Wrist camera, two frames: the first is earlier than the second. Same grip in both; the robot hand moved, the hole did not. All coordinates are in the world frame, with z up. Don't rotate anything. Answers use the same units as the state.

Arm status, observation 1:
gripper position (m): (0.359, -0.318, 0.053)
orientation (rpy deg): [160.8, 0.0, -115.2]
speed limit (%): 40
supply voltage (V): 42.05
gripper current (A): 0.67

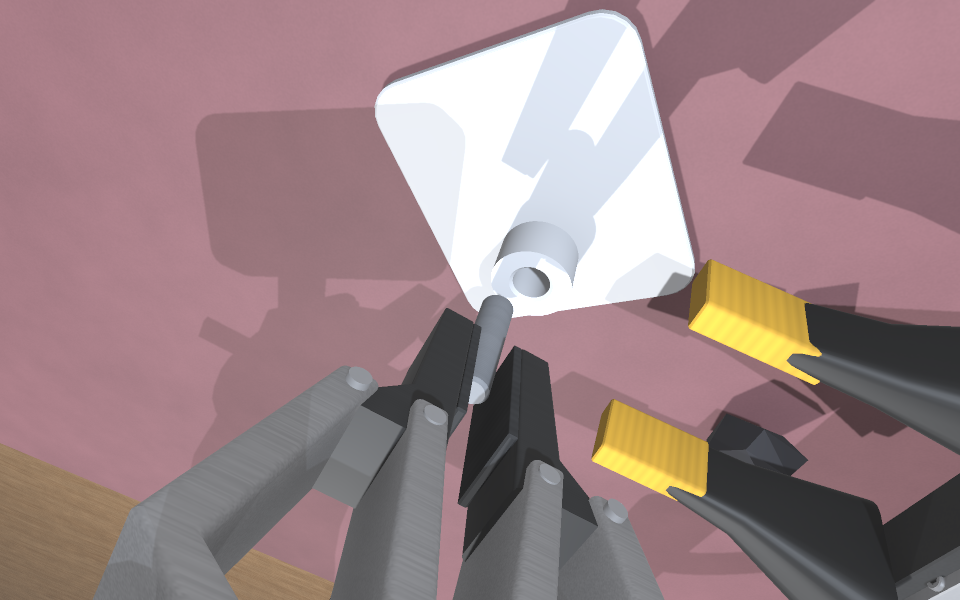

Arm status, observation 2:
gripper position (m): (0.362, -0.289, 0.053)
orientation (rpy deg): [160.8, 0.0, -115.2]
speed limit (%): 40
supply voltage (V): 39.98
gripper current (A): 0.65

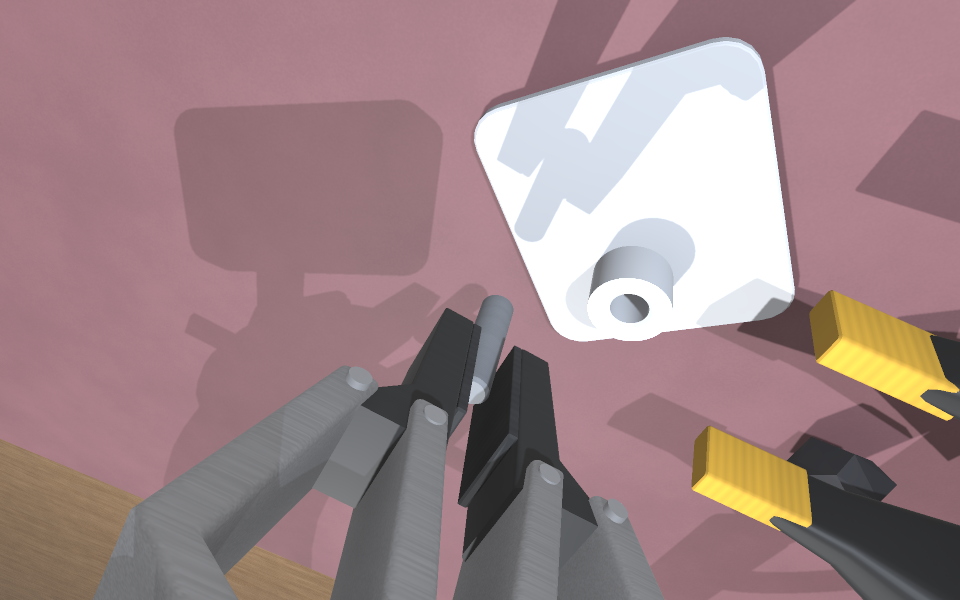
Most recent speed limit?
40%
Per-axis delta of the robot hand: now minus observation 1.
(0.003, 0.029, 0.000)
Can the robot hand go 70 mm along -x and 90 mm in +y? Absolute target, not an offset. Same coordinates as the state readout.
(0.292, -0.199, 0.053)
